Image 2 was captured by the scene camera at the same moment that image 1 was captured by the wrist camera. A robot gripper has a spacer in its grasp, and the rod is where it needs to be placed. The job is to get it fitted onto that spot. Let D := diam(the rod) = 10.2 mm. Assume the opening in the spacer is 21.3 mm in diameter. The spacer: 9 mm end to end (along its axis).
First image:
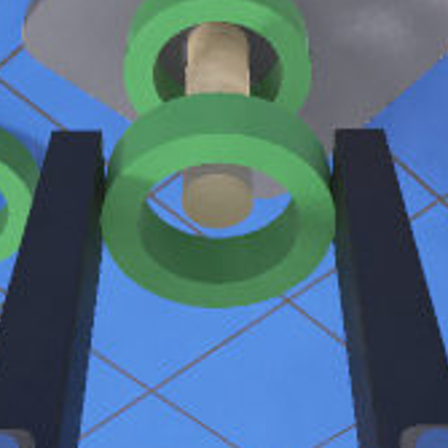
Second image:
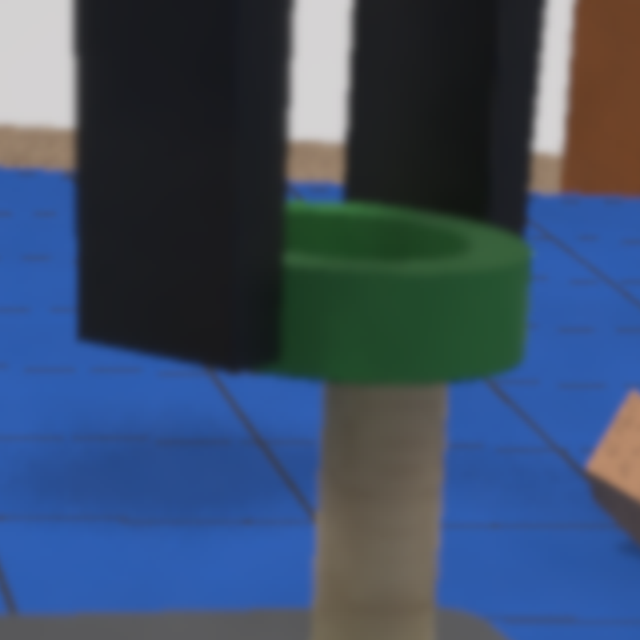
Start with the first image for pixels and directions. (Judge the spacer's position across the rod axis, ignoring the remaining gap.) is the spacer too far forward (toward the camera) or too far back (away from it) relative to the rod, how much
too far forward, 5 mm
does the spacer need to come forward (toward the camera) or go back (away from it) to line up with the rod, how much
back, 5 mm
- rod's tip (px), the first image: (217, 202)
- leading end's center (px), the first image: (218, 180)
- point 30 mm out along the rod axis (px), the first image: (217, 377)
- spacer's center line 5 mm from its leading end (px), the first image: (218, 205)
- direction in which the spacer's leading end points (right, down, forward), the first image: [-0.02, -0.51, 0.86]
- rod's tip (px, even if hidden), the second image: (387, 366)
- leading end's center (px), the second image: (337, 343)
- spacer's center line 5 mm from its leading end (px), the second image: (340, 282)
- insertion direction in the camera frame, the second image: [-0.10, 0.92, 0.39]
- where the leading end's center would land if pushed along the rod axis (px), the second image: (337, 355)
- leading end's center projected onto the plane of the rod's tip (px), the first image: (218, 175)
